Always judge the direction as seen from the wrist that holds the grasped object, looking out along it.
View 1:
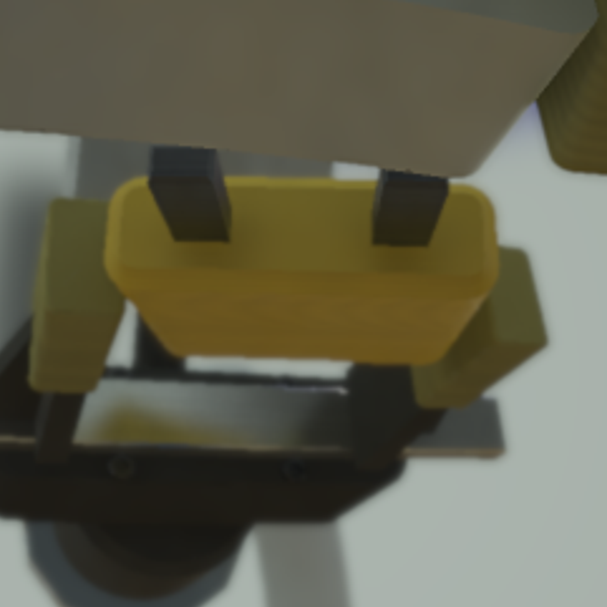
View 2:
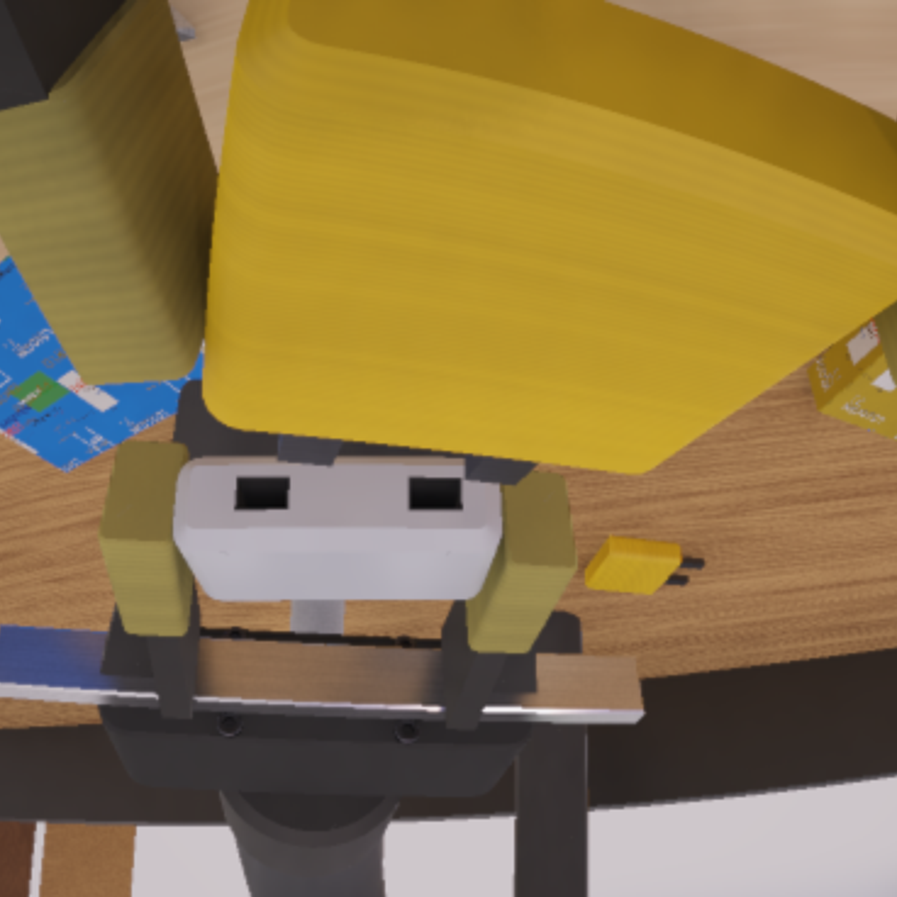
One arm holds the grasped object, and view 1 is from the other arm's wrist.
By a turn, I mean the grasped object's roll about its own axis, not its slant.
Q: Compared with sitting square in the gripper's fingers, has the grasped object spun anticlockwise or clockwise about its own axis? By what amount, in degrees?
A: anticlockwise, 3 degrees

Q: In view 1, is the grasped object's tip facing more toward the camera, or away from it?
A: toward
